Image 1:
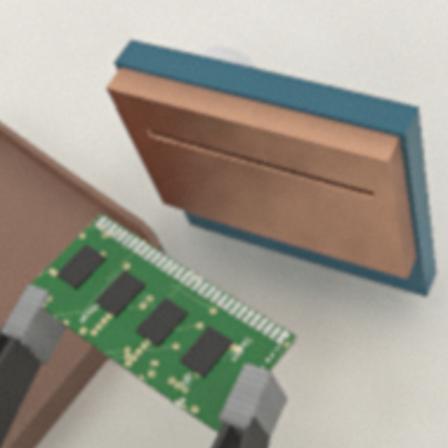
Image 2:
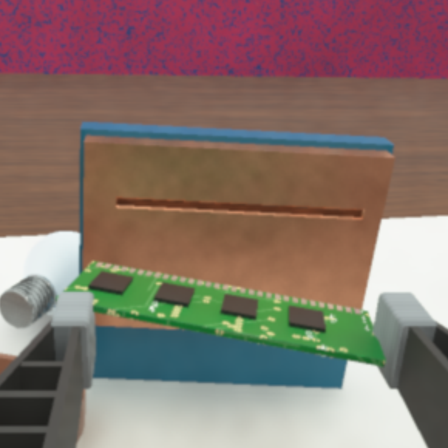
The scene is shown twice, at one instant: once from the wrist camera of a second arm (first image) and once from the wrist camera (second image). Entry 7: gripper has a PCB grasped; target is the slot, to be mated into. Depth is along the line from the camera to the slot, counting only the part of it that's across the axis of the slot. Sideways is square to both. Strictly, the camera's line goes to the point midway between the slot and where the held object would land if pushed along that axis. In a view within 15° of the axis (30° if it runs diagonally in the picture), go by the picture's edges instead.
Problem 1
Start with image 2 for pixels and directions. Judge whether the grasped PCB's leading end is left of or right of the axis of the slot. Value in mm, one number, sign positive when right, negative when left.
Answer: -8.9

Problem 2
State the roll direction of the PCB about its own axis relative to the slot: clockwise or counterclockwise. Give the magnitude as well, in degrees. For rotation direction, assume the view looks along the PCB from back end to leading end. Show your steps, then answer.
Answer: Across its leading end, its midline runs from (97, 264) to (362, 312)
Matched to the slot, that would run from (97, 273) to (363, 303)
So it's rolled about 4° clockwise
Answer: 4° clockwise

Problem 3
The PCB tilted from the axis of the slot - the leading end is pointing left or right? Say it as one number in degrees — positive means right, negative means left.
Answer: 7

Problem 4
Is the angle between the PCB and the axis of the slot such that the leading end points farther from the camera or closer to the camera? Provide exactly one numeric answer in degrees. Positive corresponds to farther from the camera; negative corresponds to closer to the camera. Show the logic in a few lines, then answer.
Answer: Leading end at (226, 288)
30 mm back along its center line: (215, 331)
If it were straight, that would be at (242, 352)
The difference has a component of 25.6 px closer to the camera
At about 4.48 px/mm, that's 25.6 / 4.48 = 5.7 mm
Its back end leans asin(5.7 / 30) = 11° that way, so its leading end points farther from the camera
Answer: 11

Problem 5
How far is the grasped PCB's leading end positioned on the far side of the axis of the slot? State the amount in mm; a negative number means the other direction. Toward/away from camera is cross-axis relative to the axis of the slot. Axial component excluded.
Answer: 7.2

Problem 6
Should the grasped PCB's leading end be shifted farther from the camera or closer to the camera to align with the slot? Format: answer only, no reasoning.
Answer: closer

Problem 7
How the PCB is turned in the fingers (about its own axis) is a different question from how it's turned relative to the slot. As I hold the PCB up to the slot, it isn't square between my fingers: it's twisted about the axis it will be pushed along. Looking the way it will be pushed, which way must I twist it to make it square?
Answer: Counterclockwise

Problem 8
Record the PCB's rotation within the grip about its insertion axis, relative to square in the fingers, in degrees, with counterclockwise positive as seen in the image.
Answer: -8°
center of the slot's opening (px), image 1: (254, 162)
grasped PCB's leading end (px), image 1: (192, 272)
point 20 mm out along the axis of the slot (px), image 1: (217, 226)
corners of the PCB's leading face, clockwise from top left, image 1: (104, 214), (292, 332), (293, 336), (105, 218)
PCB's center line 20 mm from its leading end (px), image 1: (140, 329)
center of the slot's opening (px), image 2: (240, 208)
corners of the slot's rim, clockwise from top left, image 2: (119, 198), (360, 210), (359, 218), (119, 206)
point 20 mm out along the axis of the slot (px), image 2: (250, 234)
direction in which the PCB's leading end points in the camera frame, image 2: [0.18, -0.33, 0.93]
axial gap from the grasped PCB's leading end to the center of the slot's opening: 29.4 mm
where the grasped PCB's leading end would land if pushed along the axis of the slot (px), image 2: (215, 242)
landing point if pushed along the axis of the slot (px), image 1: (244, 180)
